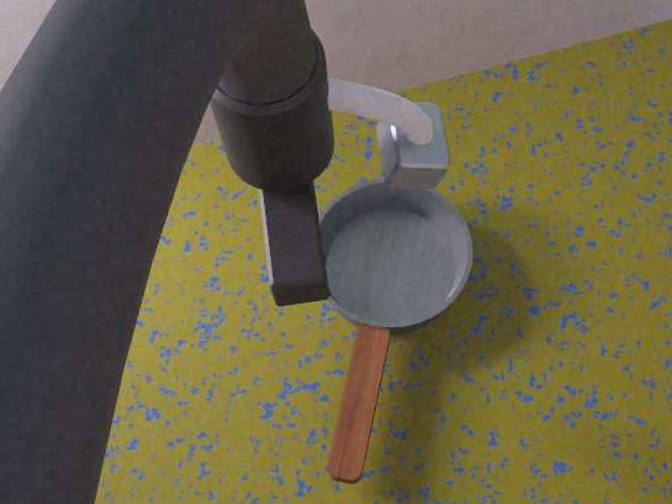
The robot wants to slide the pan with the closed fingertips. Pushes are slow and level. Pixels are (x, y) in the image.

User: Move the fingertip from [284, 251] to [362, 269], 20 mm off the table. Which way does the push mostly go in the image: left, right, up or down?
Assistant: right

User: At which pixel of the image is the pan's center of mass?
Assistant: [387, 275]

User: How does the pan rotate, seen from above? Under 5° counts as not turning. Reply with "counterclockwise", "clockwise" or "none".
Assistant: none
